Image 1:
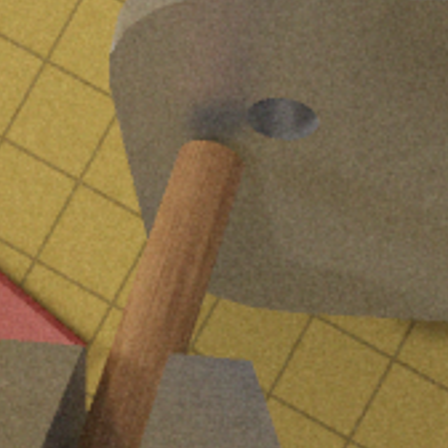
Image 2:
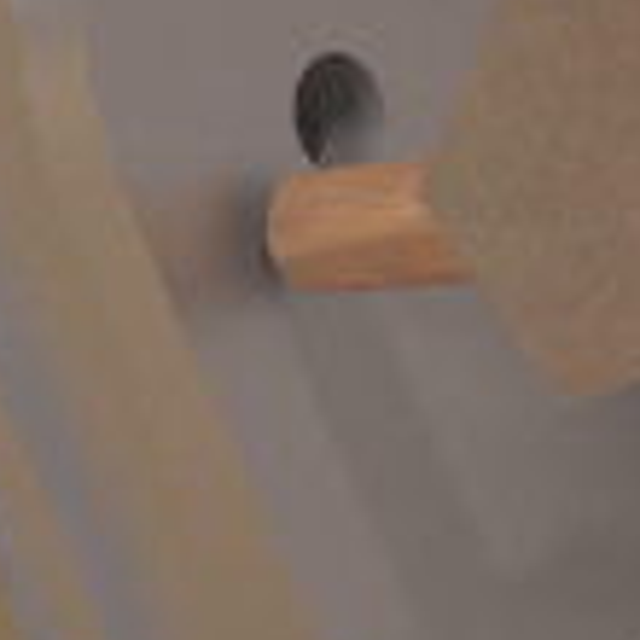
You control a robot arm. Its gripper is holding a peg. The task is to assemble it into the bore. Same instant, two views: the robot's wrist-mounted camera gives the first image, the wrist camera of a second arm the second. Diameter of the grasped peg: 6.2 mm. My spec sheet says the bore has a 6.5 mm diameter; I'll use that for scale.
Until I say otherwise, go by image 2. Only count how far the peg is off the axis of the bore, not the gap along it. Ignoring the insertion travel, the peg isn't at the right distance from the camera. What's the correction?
Move it farther from the camera.
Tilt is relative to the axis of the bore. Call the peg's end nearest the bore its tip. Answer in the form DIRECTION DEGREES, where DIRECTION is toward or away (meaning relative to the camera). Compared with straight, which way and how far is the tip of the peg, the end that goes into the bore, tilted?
away 8
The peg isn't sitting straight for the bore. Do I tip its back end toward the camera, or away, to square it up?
Away
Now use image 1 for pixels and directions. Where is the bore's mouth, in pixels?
(282, 119)
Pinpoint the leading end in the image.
(212, 160)
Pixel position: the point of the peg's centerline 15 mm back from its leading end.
(164, 303)
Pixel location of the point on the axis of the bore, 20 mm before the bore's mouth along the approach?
(256, 317)
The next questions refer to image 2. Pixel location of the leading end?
(318, 231)
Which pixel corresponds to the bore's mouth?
(340, 115)
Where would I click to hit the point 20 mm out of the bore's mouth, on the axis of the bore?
(627, 65)
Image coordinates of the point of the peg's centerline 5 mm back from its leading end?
(378, 226)
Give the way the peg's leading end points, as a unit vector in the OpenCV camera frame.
[-0.65, 0.04, 0.76]
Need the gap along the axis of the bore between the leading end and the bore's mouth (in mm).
2.3
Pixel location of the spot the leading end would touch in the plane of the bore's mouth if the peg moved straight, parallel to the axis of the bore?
(287, 235)
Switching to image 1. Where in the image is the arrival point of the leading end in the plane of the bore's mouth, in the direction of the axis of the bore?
(215, 140)
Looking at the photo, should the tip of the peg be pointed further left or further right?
It should be pointed further left.
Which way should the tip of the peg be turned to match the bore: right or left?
Left
